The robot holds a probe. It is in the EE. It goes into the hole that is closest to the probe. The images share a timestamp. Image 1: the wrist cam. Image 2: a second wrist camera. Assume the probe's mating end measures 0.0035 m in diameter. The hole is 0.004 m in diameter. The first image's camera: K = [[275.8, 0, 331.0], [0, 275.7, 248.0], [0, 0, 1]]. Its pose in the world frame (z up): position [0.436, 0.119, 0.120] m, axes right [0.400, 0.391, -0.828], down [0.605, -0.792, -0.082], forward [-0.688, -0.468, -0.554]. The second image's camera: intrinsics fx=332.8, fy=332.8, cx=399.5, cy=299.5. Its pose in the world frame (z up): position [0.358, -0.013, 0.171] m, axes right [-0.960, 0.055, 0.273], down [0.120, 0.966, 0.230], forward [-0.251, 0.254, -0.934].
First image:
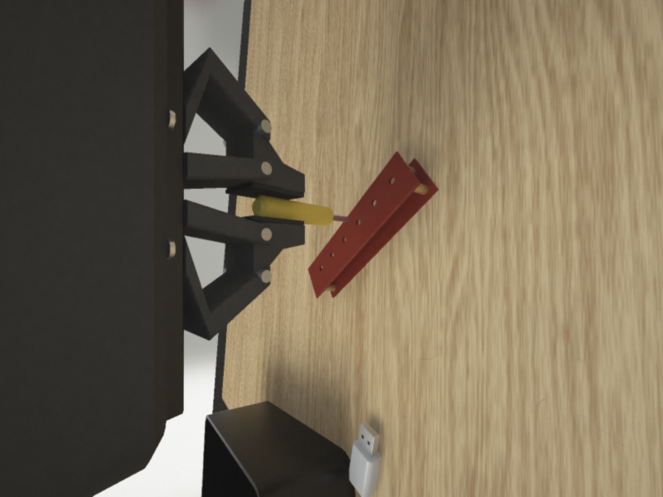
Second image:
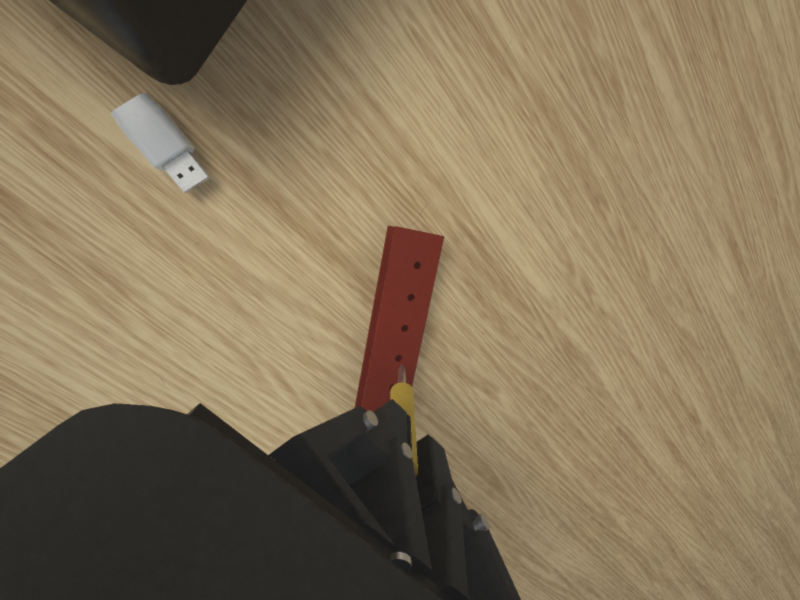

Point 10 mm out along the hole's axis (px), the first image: (344, 219)
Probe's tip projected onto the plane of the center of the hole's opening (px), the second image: (398, 359)
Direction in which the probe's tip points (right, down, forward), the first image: [0.63, 0.00, 0.77]
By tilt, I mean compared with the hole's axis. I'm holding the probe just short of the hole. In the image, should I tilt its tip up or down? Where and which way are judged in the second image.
Down
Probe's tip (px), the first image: (350, 219)
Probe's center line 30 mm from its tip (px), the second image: (402, 403)
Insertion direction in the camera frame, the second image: [-0.27, -0.23, 0.93]
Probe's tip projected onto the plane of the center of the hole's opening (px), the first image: (358, 221)
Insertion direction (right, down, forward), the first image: [0.83, 0.08, 0.55]
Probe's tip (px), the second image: (401, 364)
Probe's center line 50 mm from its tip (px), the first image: (286, 211)
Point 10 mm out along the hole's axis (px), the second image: (404, 366)
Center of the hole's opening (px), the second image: (398, 358)
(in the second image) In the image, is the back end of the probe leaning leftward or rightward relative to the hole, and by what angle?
Leftward, 16°
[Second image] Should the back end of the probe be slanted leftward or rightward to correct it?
It should be slanted rightward.
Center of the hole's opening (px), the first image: (358, 222)
